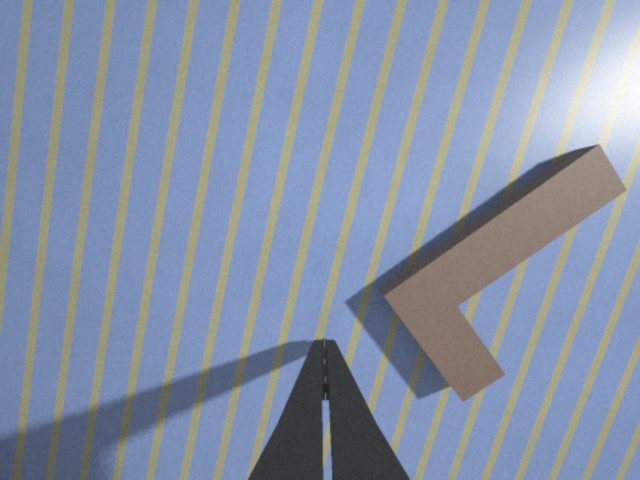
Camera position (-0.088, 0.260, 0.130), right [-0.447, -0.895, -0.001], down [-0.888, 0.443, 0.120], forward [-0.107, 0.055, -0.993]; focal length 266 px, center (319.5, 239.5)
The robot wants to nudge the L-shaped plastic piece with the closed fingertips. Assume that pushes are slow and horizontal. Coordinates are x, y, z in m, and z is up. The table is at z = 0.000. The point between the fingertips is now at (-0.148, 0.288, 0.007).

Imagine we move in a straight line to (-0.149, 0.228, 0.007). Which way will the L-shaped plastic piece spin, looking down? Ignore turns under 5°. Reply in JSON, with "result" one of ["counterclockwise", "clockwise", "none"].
{"result": "none"}

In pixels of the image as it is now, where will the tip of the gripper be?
(437, 294)

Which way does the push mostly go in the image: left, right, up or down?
right

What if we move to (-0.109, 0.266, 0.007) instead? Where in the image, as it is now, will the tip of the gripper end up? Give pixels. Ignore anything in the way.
(328, 254)

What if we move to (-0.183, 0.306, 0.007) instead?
(322, 417)

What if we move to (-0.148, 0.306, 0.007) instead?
(292, 359)
